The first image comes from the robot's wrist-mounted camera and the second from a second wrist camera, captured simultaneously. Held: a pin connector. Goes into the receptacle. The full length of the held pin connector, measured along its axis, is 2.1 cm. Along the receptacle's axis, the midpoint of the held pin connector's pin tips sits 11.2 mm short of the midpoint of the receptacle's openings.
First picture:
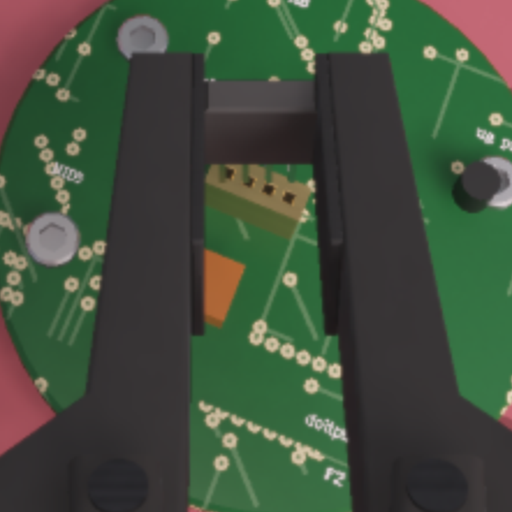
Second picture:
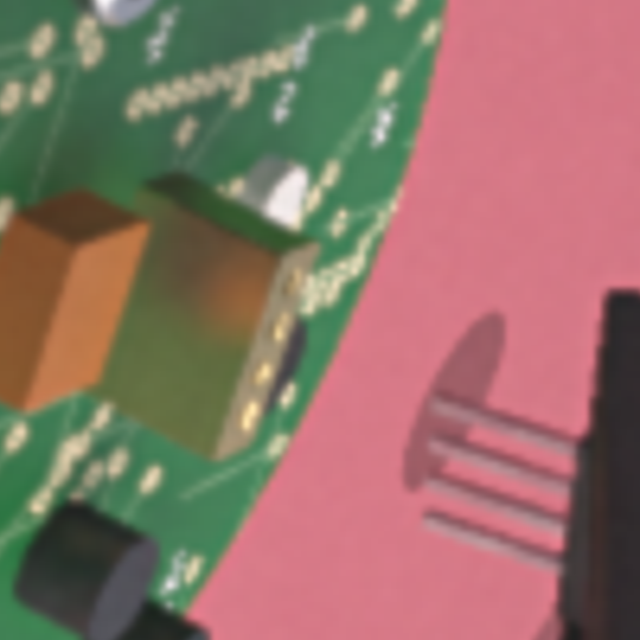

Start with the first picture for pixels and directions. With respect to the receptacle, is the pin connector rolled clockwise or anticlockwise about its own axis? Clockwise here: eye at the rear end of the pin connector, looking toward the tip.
Anticlockwise
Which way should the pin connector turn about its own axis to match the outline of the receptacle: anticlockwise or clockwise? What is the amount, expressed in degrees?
Clockwise, 21°
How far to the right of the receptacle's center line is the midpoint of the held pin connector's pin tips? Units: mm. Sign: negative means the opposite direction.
-0.4
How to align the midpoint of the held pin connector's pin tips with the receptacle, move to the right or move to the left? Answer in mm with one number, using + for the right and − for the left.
0.4
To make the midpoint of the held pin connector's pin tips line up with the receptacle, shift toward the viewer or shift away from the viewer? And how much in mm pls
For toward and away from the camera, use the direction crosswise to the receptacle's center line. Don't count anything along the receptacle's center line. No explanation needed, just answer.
Away, 3.1 mm
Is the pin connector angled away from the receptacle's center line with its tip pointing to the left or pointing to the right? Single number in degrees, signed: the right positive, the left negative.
6
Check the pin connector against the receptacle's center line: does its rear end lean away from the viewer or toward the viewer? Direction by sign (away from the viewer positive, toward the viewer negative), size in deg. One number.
5
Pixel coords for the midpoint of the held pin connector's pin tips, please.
(256, 179)
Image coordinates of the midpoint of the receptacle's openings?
(258, 184)
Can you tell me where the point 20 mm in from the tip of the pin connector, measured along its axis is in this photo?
(261, 97)
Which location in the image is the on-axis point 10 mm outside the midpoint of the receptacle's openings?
(267, 158)
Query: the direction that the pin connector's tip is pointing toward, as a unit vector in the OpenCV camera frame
[0.00, 0.57, 0.82]
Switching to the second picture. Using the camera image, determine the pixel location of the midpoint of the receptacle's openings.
(267, 351)
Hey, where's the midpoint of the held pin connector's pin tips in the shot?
(429, 459)
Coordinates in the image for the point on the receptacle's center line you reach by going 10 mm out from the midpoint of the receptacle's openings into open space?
(434, 437)
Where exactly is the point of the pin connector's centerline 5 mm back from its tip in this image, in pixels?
(523, 491)
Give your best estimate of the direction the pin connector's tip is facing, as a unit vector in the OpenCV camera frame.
[-0.93, -0.28, 0.24]
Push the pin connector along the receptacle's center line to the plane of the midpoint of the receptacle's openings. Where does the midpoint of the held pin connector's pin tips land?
(240, 361)
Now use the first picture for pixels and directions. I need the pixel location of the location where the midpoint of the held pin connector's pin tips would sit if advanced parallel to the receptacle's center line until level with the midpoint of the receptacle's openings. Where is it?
(247, 207)
